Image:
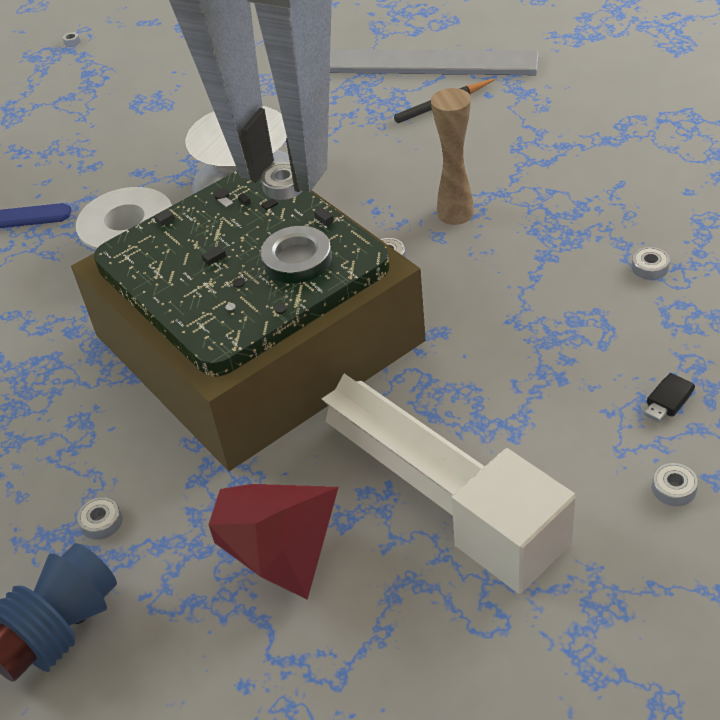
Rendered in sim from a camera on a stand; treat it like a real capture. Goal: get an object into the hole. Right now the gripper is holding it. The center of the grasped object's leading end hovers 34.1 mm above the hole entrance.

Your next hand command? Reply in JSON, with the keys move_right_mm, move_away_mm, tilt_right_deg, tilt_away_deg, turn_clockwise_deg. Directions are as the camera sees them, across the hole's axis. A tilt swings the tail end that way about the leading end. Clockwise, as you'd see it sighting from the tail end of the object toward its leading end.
{"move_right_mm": 0.0, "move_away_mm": 0.0, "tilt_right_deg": 0, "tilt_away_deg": 0, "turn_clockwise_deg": 0}
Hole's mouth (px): [295, 247]
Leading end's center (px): [284, 186]
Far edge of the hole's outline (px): [292, 234]
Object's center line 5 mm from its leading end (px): [282, 176]
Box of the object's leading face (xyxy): [263, 173, 305, 199]
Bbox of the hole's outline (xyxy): [274, 234, 315, 261]
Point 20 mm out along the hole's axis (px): [288, 212]
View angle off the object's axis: 53°
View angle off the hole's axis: 50°
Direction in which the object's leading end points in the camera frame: [0.09, 0.69, 0.72]
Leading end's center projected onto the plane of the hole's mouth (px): [295, 247]
